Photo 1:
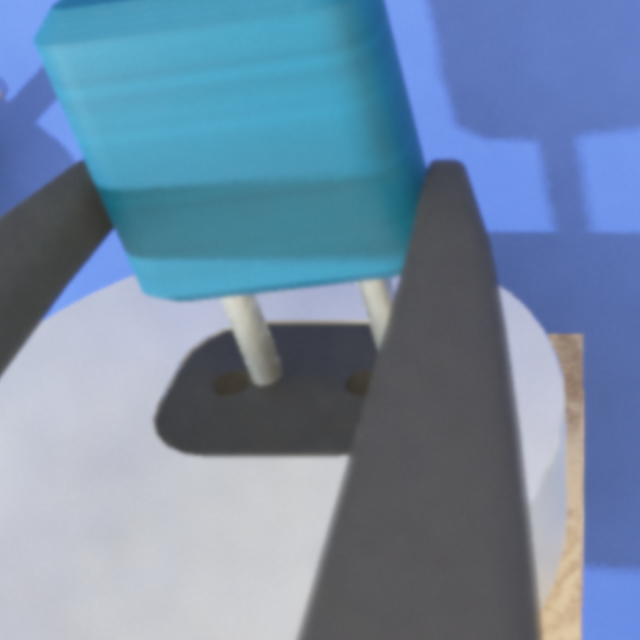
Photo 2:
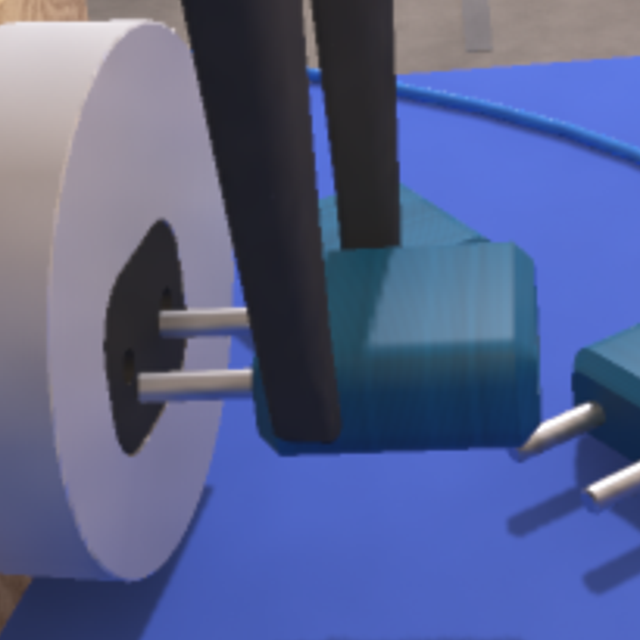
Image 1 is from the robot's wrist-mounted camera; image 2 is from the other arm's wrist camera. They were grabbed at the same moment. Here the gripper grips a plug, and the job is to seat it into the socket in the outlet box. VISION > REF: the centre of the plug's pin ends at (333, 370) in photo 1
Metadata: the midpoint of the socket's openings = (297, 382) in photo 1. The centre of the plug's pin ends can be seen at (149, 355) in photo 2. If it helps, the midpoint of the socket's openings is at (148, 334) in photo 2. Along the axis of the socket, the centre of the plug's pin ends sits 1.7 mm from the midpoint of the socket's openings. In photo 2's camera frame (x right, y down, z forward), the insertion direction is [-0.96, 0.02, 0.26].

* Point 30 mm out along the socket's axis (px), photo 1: (265, 202)
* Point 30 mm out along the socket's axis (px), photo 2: (336, 340)
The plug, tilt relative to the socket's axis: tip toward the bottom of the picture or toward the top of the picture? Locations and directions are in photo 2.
Down
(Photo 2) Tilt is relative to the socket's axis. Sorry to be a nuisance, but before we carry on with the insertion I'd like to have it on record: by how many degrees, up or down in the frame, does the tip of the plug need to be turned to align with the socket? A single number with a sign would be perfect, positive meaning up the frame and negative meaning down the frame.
+4.2°
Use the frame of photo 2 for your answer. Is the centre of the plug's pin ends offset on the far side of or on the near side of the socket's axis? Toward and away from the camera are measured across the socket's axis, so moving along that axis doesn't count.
Near side
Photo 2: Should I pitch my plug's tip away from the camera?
Yes.
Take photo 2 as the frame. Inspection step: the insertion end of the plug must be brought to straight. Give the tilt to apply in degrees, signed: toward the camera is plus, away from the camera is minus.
-6.9°
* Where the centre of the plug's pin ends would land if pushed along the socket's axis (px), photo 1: (335, 379)
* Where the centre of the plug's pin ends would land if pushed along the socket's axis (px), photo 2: (138, 355)
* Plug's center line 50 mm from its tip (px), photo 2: (478, 341)
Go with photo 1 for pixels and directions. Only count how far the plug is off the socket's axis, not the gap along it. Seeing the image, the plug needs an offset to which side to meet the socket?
The left
